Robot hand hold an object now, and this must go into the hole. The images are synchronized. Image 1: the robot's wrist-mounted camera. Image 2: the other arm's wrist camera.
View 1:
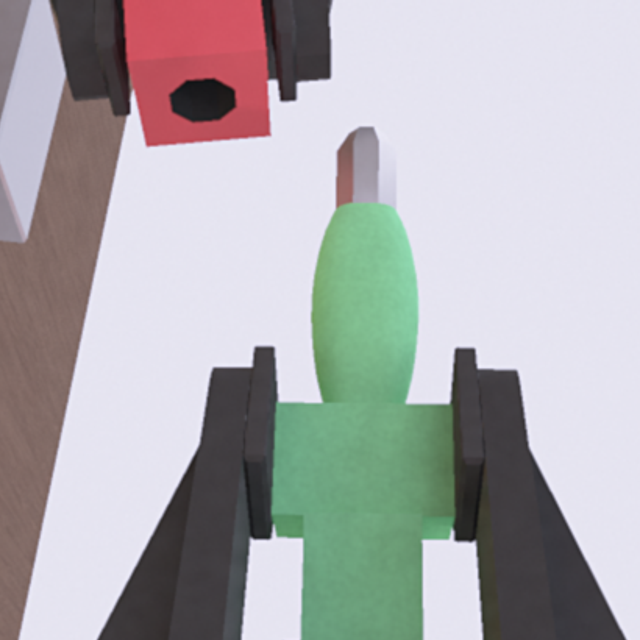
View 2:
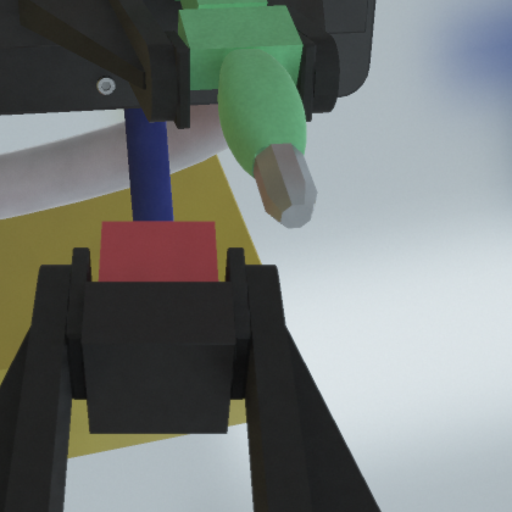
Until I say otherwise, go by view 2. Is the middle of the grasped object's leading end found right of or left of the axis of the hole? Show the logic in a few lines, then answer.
Tip at [296, 216], hole at [158, 262]
Gap along the axis ≈ 2.4 mm
Pushed straight in, it lands at [298, 227]
Its miss has a component of 141.7 px right
Scale that way ≈ 7.01 px/mm
Offset = 141.7 / 7.01 = 20.2 mm
Answer: Right
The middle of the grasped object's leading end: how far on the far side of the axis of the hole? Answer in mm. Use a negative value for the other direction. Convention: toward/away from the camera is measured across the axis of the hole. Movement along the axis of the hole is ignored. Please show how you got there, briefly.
Tip at [296, 216], hole at [158, 262]
Gap along the axis ≈ 2.4 mm
Pushed straight in, it lands at [298, 227]
Its miss has a component of 23.2 px toward the camera
Scale that way ≈ 5.14 px/mm
Offset = 23.2 / 5.14 = 4.5 mm
Answer: -4.5
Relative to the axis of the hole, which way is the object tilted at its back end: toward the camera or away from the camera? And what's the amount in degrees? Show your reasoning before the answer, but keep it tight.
Tip at [296, 216]
50 mm back along its center line: [231, 30]
If it were straight, that would be at [268, 30]
The difference has a component of 4.9 px toward the camera
At about 5.08 px/mm, that's 4.9 / 5.08 = 1.0 mm
Its back end leans asin(1.0 / 50) = 1° that way, so its tip points away from the camera
Answer: Toward, 1 degree
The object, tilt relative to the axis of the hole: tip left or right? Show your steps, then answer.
Tip at [296, 216]
50 mm back along its center line: [231, 30]
If it were straight, that would be at [268, 30]
The difference has a component of 36.7 px left
At about 5.66 px/mm, that's 36.7 / 5.66 = 6.5 mm
Its back end leans asin(6.5 / 50) = 7° that way, so its tip points right
Answer: Right
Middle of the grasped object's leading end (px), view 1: [366, 137]
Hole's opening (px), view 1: [203, 100]
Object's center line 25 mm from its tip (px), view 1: [364, 313]
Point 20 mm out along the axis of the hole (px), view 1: [215, 242]
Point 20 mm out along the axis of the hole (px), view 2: [158, 175]
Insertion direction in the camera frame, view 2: [0.00, 0.74, -0.67]
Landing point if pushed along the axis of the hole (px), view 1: [364, 122]
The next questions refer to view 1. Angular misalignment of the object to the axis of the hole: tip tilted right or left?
Right
